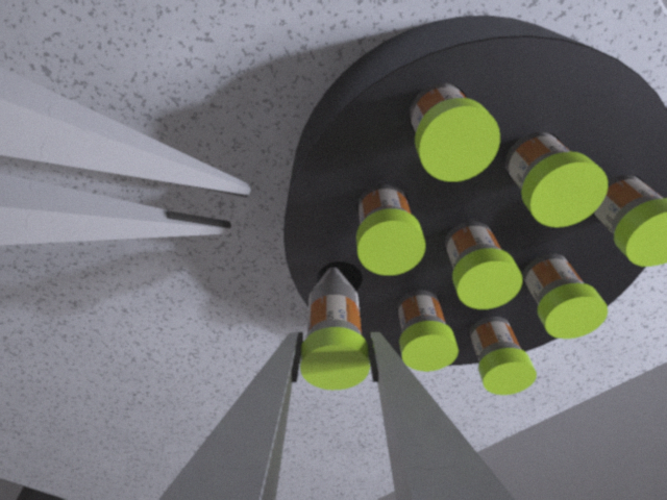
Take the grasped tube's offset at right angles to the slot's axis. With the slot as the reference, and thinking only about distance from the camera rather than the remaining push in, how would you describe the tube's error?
Closer to the camera than the target
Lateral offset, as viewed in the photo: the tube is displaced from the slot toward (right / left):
Left
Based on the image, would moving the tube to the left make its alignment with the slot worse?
Yes
